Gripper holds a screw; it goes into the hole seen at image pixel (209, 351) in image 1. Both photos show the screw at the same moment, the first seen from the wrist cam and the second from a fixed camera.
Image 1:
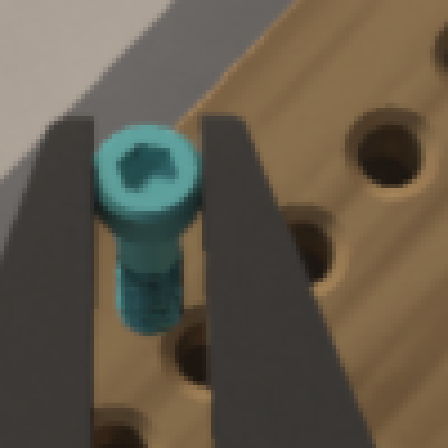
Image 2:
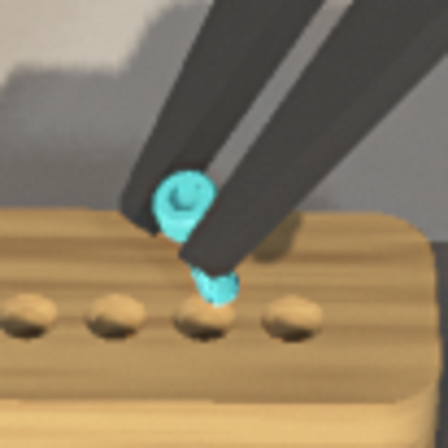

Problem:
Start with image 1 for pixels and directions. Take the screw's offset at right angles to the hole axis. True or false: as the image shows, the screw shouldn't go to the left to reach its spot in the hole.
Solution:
True
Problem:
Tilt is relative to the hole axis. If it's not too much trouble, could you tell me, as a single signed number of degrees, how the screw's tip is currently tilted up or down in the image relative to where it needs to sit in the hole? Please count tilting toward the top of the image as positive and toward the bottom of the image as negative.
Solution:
-17°
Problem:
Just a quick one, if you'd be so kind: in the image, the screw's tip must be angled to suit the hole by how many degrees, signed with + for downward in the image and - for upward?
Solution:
-17°
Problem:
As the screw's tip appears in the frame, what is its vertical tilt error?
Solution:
Tip tilted down
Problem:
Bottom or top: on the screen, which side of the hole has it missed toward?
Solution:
top
